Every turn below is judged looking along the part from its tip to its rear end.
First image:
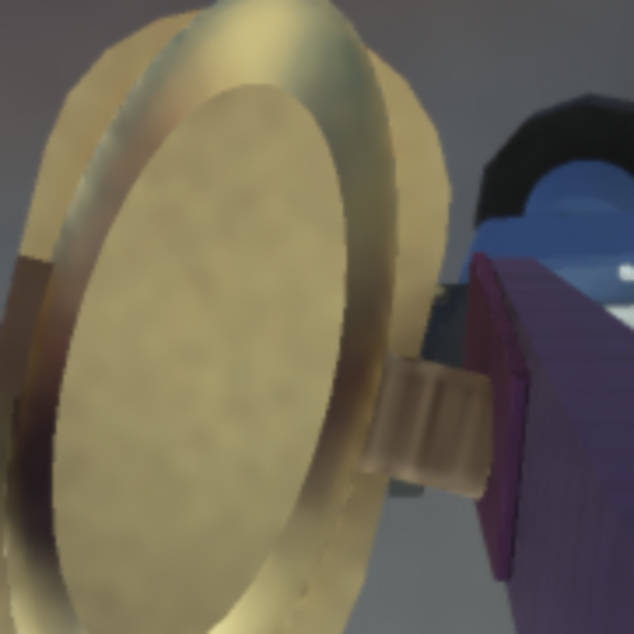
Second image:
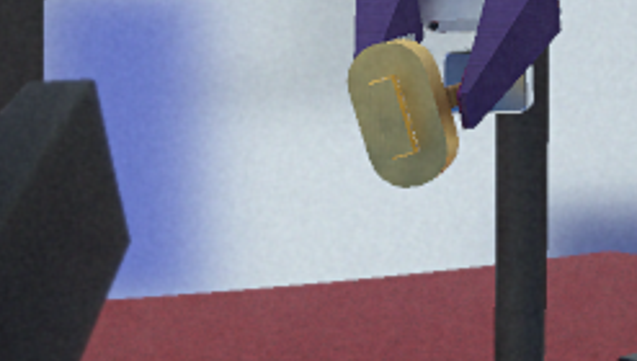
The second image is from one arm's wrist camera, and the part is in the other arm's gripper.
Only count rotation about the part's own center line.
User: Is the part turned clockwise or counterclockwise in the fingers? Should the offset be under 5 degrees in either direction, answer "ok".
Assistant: counterclockwise

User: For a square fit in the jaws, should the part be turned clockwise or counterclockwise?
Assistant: clockwise
